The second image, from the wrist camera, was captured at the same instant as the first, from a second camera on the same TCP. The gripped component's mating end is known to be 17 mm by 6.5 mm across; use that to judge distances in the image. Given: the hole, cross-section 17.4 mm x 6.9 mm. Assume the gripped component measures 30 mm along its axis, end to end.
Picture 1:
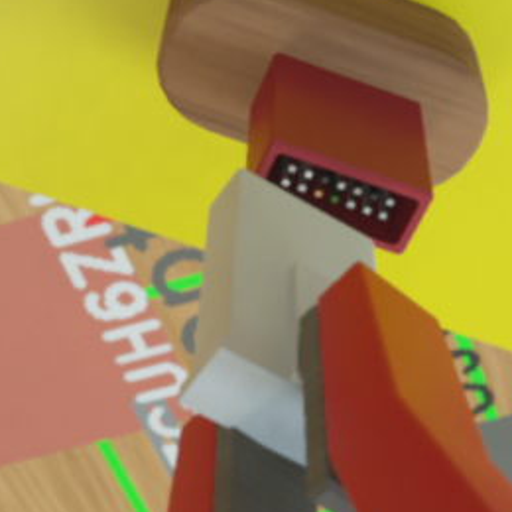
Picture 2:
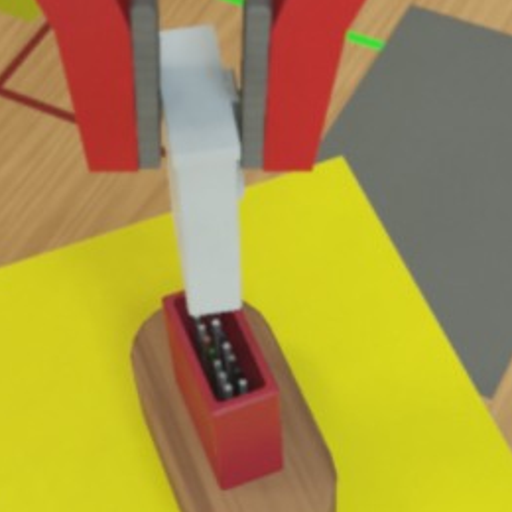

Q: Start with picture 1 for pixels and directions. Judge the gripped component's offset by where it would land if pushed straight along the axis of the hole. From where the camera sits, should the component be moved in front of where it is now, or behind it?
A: behind
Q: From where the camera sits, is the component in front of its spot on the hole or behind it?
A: in front
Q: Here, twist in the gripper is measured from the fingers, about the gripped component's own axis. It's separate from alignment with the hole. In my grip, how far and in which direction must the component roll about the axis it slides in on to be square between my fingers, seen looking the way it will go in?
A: 8° clockwise
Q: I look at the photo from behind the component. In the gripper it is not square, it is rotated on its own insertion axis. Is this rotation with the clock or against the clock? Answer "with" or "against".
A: against
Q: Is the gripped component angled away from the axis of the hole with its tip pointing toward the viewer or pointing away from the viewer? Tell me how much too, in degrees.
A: 2° away
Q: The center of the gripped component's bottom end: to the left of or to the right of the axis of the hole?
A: Left
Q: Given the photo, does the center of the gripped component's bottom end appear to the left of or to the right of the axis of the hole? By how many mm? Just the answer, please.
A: 5.1 mm left
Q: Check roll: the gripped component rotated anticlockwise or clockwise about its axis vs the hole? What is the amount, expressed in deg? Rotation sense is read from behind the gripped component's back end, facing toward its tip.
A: 12° clockwise
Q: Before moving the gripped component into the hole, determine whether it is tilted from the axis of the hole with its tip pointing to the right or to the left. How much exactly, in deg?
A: 1° left
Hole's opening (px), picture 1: (338, 200)
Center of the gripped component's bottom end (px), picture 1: (291, 224)
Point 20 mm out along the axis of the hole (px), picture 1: (342, 314)
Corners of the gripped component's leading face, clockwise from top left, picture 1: (239, 164), (375, 240), (341, 282), (206, 209)
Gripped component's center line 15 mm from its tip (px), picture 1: (291, 313)
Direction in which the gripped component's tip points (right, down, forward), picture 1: [0.02, -0.46, 0.89]
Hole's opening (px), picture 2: (218, 342)
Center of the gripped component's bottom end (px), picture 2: (206, 259)
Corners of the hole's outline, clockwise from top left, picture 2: (171, 299), (220, 283), (267, 386), (216, 404)
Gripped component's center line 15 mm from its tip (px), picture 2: (200, 179)
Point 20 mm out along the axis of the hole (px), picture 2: (206, 247)
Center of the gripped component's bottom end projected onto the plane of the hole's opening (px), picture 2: (211, 303)
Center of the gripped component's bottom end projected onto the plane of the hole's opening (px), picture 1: (292, 174)
